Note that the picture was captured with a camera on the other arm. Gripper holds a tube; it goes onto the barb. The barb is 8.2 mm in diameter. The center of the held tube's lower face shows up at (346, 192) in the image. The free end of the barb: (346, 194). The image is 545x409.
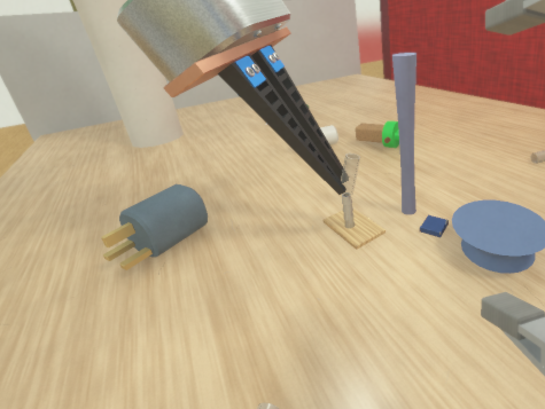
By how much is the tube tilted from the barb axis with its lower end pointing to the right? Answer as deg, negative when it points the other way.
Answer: -16

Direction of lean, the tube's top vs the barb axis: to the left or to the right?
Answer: right

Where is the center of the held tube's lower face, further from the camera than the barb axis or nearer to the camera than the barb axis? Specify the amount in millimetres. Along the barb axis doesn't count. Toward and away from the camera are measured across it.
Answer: 0 mm
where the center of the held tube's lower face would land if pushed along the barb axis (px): (346, 194)
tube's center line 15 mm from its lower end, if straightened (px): (343, 174)
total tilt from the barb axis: 16°
